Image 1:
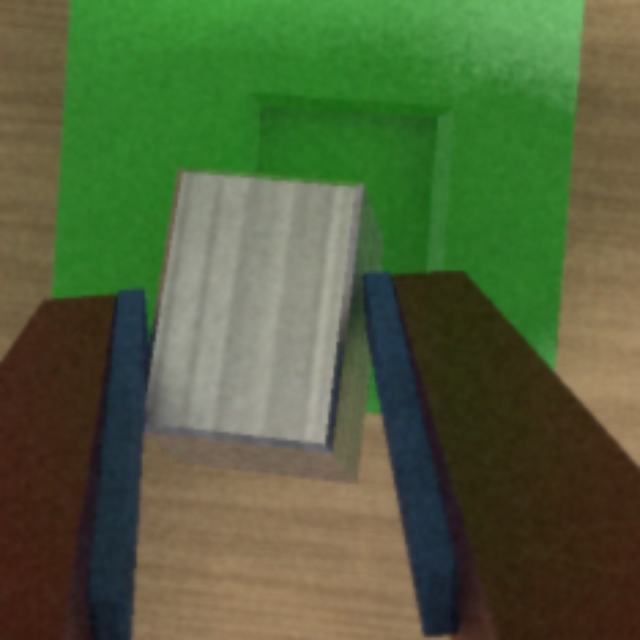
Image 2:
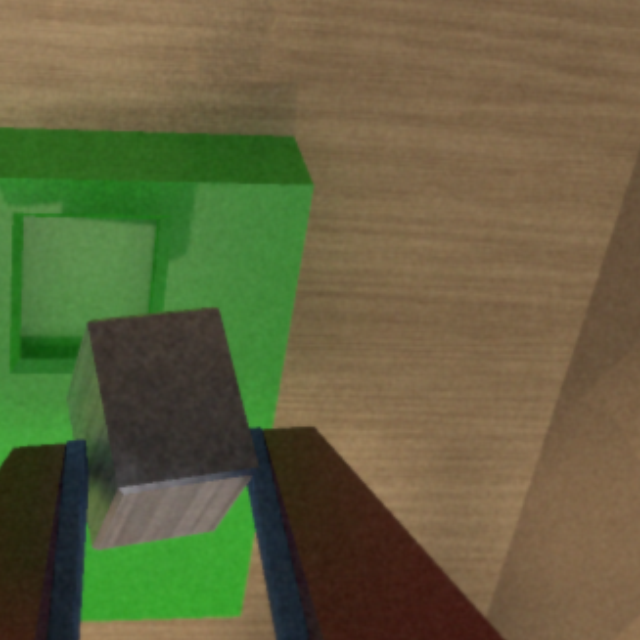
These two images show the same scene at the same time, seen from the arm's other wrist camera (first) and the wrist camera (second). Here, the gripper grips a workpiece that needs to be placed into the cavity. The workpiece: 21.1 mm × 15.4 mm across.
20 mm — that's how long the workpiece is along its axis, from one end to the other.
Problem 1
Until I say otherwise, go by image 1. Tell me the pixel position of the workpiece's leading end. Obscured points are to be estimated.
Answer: (286, 352)
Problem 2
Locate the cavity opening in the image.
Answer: (341, 230)
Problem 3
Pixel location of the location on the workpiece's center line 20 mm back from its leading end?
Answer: (251, 302)
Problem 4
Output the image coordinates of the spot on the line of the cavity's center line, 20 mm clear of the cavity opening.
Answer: (345, 279)
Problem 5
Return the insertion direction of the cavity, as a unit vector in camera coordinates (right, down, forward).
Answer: [0.01, -0.05, 1.00]
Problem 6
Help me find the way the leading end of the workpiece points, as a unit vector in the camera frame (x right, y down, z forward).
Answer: [0.13, 0.42, 0.90]
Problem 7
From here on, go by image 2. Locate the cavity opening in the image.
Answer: (88, 297)
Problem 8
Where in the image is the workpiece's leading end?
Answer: (138, 350)
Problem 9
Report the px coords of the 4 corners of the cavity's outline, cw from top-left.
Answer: (23, 222), (161, 225), (147, 365), (20, 365)
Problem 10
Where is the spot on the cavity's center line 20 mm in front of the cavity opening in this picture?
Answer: (95, 392)
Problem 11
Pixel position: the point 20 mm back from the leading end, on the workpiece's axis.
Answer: (172, 513)
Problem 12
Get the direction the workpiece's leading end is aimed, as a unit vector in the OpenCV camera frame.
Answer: [-0.21, -0.84, 0.50]
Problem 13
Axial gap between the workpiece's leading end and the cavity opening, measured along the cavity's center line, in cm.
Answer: 2.04 cm
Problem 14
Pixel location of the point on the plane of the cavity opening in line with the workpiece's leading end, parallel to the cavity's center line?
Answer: (126, 256)
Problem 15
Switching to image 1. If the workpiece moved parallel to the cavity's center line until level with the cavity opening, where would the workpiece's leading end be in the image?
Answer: (289, 293)
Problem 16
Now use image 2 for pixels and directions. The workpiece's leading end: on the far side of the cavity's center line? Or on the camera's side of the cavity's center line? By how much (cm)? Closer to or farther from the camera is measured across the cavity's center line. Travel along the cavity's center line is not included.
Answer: camera's side, 0.62 cm
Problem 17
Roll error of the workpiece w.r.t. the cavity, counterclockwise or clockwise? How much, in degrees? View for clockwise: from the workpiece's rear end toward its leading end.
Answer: clockwise, 1 deg
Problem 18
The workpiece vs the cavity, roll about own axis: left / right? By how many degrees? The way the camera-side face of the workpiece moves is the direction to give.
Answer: right, 1 deg
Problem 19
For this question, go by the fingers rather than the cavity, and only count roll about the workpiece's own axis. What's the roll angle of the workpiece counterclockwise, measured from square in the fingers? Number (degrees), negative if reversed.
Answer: -12
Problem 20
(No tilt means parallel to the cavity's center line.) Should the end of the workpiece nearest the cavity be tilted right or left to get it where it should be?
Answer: right
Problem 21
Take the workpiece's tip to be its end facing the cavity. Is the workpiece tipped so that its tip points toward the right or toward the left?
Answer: Its tip points toward the left.
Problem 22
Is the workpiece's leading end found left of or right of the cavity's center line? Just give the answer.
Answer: right
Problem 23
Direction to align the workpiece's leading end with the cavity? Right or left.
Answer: left
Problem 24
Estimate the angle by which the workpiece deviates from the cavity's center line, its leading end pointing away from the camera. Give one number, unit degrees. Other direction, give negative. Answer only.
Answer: -28
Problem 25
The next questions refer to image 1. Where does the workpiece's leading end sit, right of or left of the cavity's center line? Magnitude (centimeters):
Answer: left, 0.53 cm
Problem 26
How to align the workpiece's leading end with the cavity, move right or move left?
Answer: right
